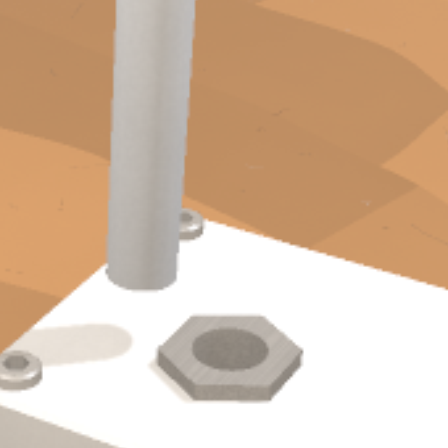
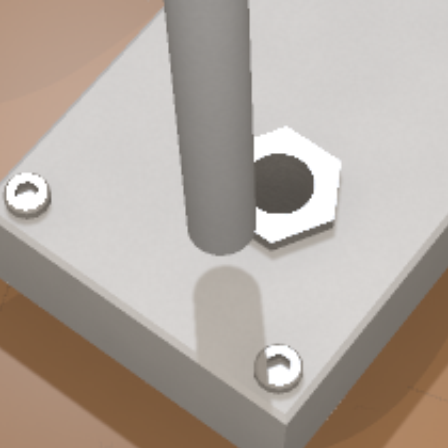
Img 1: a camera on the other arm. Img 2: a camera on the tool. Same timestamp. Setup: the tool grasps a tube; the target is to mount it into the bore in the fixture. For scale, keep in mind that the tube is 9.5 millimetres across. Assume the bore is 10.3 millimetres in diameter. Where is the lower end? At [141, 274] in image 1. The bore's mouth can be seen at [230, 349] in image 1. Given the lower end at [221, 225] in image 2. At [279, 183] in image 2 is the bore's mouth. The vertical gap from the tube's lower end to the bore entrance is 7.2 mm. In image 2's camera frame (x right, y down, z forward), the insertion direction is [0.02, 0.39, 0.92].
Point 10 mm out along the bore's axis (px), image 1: [233, 284]
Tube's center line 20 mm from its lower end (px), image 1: [148, 134]
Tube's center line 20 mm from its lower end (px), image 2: [216, 143]
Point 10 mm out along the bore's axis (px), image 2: [282, 146]
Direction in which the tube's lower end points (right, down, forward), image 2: [0.07, 0.43, 0.90]
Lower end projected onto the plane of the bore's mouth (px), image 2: [221, 250]
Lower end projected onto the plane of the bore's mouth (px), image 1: [140, 320]

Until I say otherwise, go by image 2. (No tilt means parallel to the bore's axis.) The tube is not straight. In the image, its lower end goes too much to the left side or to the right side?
right

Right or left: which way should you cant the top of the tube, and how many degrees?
Right, 3 degrees

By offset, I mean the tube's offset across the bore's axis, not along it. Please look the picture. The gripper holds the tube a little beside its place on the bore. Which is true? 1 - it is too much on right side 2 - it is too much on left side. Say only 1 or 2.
2

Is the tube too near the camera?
Yes

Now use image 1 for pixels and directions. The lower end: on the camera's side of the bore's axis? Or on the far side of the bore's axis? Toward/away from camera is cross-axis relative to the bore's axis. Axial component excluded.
Far side

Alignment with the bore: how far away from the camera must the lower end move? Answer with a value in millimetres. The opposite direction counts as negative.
-6.4
